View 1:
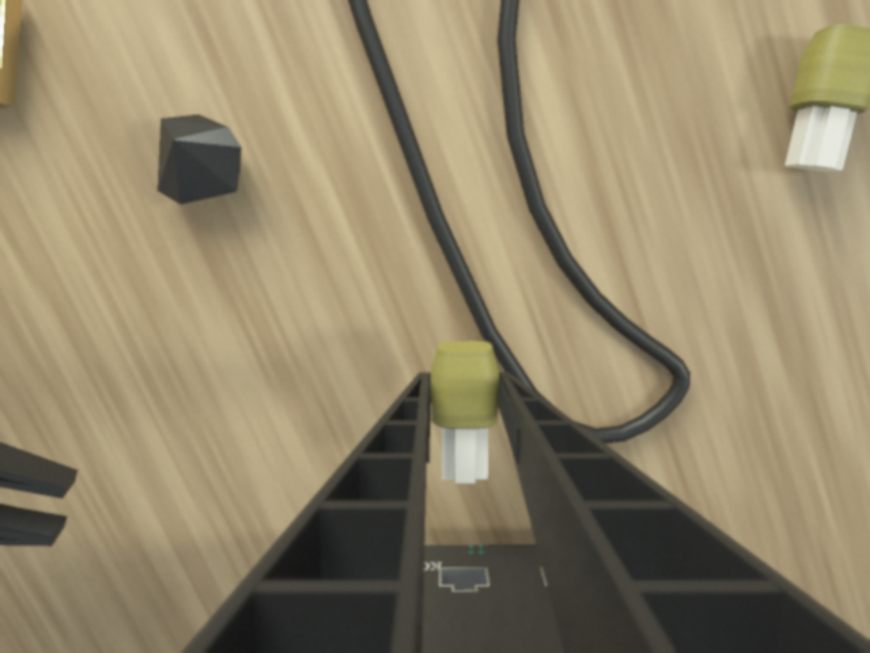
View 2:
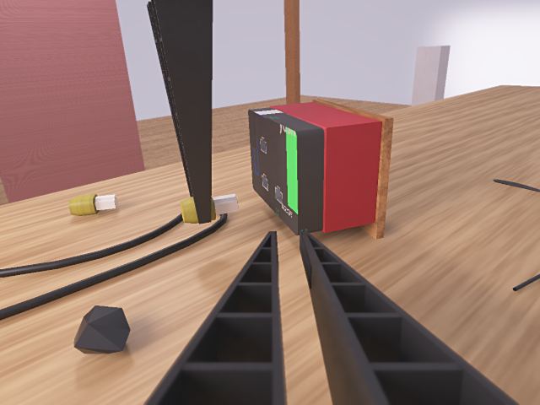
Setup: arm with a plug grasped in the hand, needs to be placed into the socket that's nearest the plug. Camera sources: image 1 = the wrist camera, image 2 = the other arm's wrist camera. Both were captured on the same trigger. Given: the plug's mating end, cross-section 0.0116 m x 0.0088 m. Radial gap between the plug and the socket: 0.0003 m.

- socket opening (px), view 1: (463, 576)
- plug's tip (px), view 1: (464, 474)
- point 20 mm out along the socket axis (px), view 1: (464, 508)
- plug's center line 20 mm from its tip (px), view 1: (464, 400)
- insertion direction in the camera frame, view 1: [0.00, 0.98, 0.19]
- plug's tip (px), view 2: (235, 203)
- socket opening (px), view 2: (278, 195)
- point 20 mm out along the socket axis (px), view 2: (250, 200)
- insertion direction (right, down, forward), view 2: [0.94, -0.16, 0.29]
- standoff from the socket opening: 29 mm
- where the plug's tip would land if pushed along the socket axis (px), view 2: (278, 195)
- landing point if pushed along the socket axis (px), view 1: (463, 576)
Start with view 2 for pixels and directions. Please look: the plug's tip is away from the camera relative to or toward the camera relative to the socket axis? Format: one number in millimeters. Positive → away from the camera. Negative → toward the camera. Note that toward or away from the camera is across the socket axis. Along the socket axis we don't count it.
0
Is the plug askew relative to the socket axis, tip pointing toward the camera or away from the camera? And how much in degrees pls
0 degrees
